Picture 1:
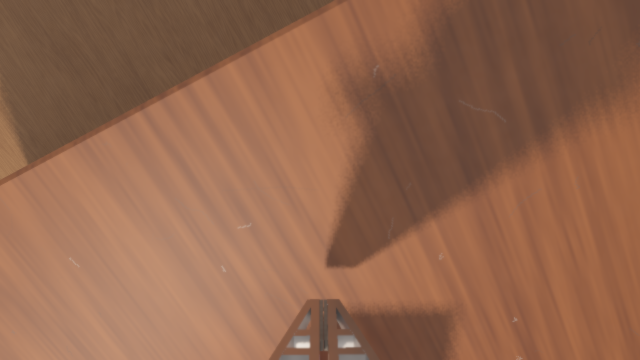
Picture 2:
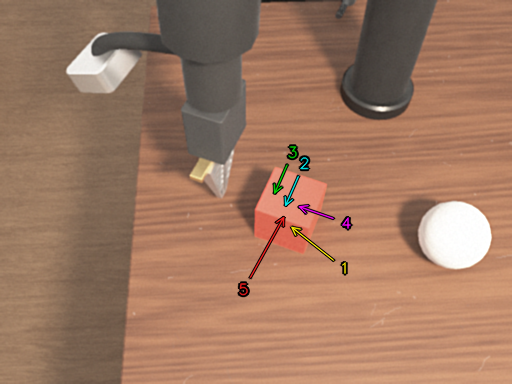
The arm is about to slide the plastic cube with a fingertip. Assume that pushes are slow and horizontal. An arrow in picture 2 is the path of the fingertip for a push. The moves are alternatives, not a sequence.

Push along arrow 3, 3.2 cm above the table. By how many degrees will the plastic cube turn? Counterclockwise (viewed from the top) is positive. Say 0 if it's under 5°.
28

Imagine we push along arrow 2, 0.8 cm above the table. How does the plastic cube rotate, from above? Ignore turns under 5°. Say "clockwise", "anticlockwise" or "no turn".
anticlockwise
